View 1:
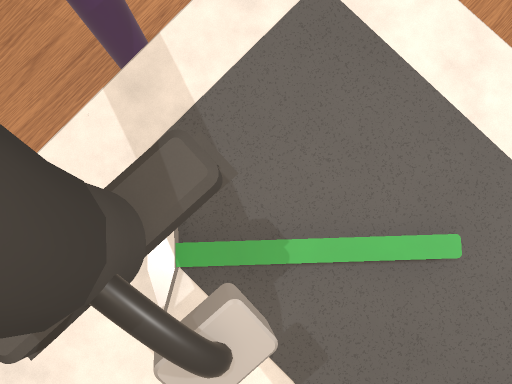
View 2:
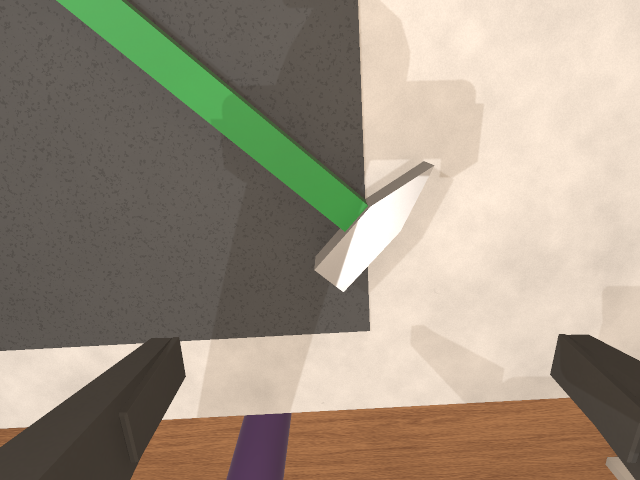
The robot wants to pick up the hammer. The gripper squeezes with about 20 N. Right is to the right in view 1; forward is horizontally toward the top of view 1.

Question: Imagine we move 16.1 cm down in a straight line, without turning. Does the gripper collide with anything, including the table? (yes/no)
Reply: yes
